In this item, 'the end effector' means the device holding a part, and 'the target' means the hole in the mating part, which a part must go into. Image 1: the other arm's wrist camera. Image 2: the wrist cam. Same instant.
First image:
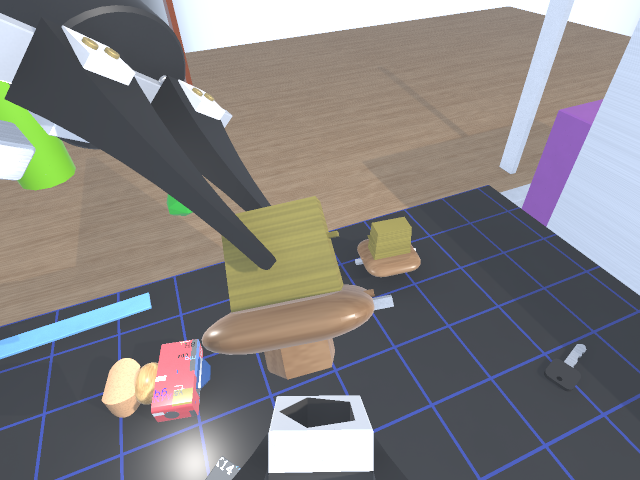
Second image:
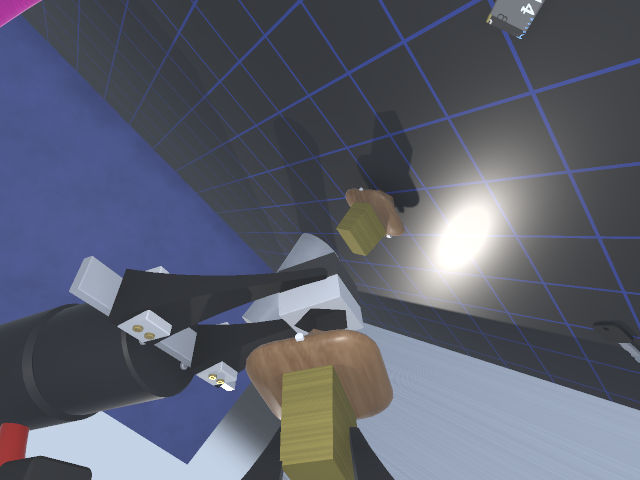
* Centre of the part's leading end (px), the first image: [304, 366]
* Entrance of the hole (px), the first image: [319, 411]
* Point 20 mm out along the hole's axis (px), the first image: [319, 352]
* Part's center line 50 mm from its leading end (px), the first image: [275, 225]
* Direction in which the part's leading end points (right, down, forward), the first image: [0.21, 0.98, -0.03]
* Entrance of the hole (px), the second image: [323, 322]
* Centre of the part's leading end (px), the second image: [322, 346]
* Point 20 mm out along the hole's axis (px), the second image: [326, 361]
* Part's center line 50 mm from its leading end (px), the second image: [321, 466]
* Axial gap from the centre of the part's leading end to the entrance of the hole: 15.3 mm
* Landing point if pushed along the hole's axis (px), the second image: [319, 317]
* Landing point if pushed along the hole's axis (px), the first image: [304, 410]
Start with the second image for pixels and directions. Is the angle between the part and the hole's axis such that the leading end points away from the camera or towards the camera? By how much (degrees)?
Away, 11.0°
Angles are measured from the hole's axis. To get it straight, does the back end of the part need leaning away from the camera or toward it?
Away from the camera
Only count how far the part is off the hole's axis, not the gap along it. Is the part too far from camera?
No
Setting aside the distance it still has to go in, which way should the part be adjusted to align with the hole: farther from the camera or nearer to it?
Farther
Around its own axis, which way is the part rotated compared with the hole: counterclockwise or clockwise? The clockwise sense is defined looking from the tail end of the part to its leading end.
Clockwise
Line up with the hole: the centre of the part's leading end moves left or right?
Right
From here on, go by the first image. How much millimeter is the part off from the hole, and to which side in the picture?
5.2 mm to the left
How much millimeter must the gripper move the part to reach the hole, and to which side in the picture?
5.2 mm to the right
